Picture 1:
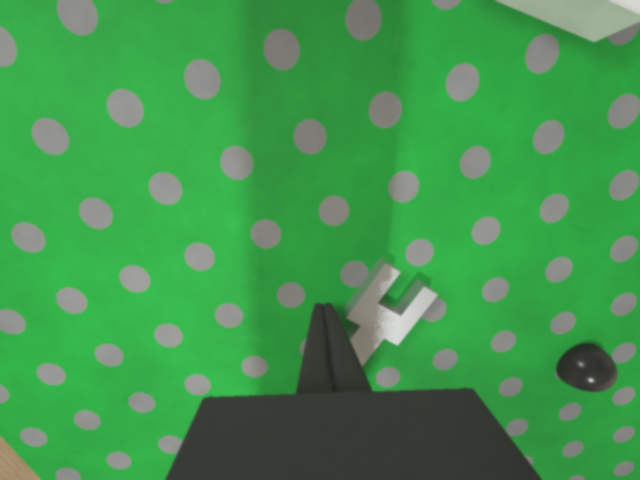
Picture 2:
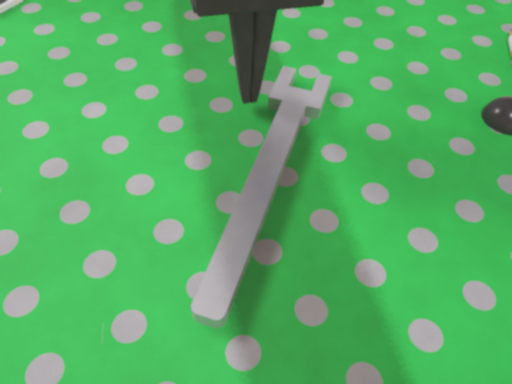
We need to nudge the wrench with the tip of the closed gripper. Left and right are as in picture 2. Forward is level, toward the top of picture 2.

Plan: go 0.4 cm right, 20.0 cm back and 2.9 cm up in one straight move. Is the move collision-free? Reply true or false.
true
